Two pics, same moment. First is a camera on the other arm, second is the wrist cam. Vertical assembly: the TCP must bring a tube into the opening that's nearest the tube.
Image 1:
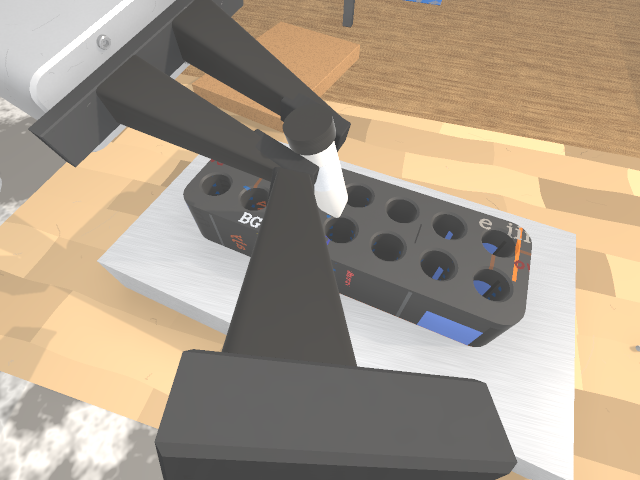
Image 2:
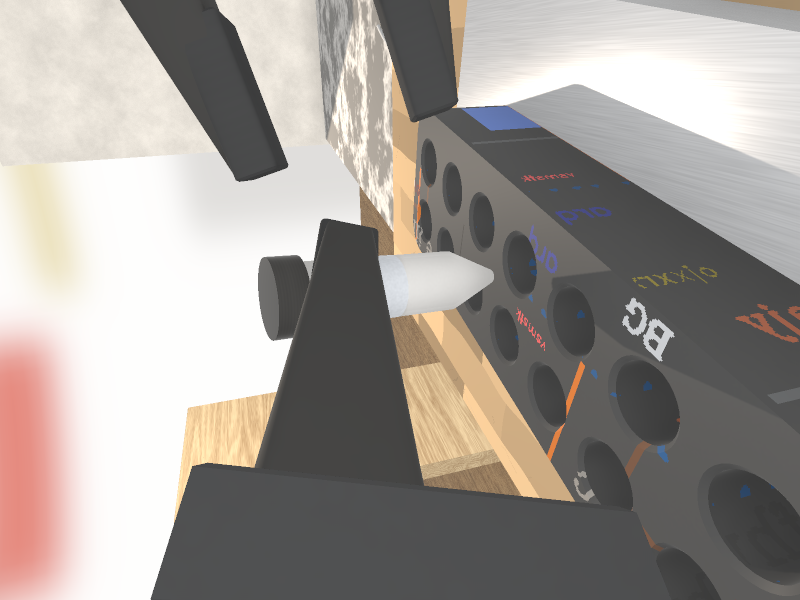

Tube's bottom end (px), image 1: x=337, y=214
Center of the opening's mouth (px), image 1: x=340, y=228
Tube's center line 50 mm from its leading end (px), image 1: x=315, y=148
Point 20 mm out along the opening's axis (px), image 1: x=343, y=205
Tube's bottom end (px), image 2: x=489, y=276
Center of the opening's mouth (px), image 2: x=518, y=265
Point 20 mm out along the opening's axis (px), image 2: x=455, y=273
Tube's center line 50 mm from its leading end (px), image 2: x=325, y=293
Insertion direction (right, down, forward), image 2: [0.96, -0.14, 0.23]
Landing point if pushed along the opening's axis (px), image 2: x=522, y=271
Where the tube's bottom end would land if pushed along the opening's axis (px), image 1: x=336, y=226
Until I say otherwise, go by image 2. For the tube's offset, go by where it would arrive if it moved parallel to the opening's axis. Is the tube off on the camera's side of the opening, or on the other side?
the camera's side
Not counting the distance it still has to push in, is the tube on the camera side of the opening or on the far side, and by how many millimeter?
On the camera side, 2.2 mm.
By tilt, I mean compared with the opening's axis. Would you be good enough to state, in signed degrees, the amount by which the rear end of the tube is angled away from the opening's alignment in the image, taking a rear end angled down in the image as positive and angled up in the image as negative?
-2°
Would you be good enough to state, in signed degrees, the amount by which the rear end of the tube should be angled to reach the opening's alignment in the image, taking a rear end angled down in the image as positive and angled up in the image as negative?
+2°
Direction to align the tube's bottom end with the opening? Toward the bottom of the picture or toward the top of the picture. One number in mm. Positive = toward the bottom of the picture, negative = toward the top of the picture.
-2.0
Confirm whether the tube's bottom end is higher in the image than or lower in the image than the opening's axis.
Lower
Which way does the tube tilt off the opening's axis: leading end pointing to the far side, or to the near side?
Far side
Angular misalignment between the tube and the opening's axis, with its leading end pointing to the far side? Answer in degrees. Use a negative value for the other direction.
+14
